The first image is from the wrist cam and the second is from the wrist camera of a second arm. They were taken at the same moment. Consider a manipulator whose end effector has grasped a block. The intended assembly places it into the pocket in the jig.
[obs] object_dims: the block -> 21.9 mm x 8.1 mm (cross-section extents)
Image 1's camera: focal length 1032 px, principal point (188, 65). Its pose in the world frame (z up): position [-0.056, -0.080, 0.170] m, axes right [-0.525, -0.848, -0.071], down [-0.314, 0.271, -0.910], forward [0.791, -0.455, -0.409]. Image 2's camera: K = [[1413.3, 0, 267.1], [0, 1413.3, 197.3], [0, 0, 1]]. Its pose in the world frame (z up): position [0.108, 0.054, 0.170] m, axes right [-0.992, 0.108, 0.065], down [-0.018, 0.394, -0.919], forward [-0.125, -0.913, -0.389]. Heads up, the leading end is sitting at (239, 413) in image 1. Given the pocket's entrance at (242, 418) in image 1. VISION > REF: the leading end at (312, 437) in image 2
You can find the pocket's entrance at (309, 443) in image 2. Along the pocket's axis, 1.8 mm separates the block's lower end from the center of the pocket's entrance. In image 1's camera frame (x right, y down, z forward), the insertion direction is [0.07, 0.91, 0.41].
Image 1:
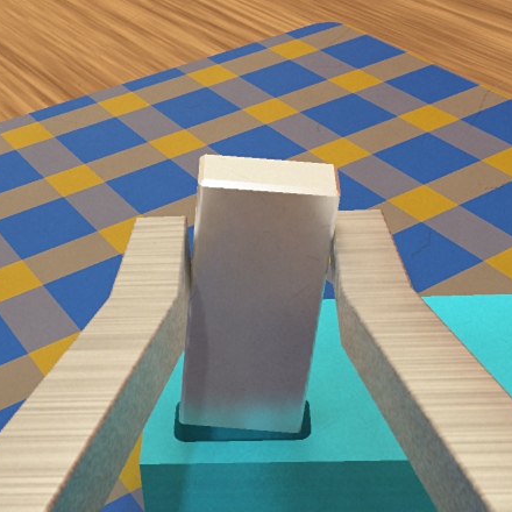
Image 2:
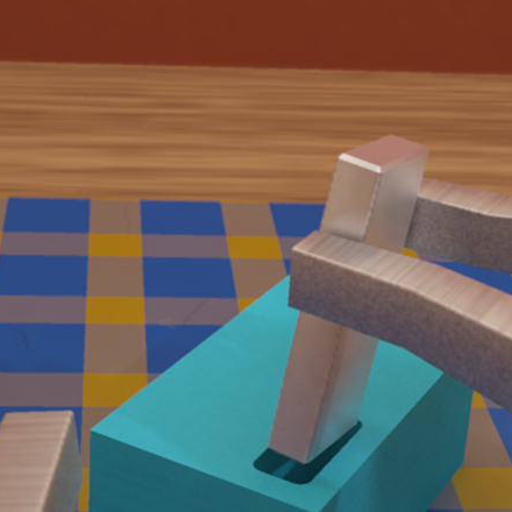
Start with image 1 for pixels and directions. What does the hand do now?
Tilt the block's back end 8° to the left and 6° further from the camera, pivoting on its leading end. Then guide it straight in.
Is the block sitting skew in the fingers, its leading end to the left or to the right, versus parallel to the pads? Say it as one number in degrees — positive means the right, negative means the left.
-8
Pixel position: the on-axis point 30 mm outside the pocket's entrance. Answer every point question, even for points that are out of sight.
(233, 283)
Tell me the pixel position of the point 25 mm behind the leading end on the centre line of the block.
(252, 311)
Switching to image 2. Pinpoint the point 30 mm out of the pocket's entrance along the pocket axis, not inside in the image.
(322, 292)
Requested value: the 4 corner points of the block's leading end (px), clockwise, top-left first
(269, 449), (320, 411), (352, 425), (303, 465)
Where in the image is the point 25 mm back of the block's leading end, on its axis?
(345, 309)
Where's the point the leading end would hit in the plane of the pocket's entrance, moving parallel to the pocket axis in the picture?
(311, 446)
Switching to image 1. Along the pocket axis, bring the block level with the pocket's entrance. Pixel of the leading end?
(240, 421)
